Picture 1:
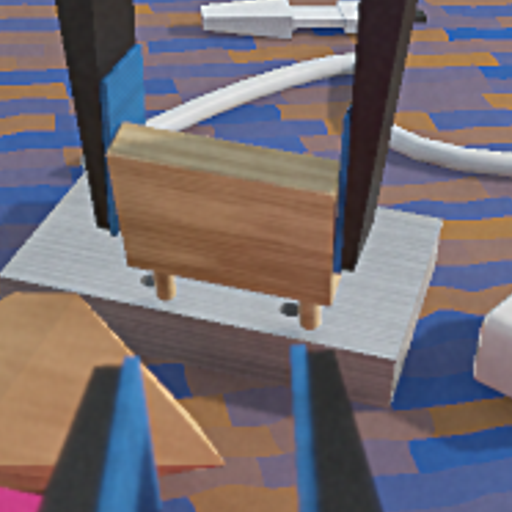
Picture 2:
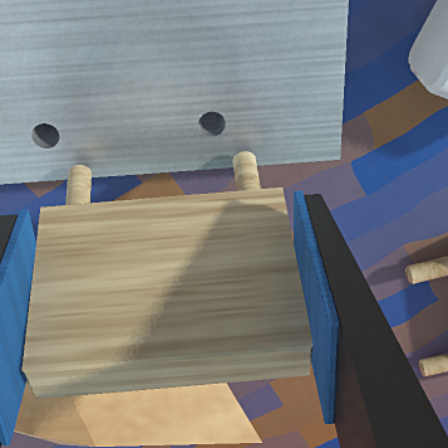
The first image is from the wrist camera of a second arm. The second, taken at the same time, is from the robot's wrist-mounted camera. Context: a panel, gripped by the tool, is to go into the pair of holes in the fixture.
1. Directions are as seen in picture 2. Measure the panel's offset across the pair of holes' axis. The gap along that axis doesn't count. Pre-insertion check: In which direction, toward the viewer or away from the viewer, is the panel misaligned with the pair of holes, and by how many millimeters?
Away from the viewer, 5.7 mm

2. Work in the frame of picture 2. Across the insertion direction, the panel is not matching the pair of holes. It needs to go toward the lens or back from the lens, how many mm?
Toward the lens, 5.7 mm.

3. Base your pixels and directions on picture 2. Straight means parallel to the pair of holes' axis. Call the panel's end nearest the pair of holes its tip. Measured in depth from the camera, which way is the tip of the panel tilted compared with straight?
Toward the camera

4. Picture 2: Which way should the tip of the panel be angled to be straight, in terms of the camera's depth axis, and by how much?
Away from the camera, 16°

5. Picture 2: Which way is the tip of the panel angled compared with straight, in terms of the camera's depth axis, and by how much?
Toward the camera, 16°

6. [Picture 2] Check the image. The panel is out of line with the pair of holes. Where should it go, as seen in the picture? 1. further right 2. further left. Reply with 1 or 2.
2

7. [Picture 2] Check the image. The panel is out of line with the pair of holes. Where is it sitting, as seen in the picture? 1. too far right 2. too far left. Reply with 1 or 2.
1

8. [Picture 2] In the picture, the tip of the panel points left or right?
left
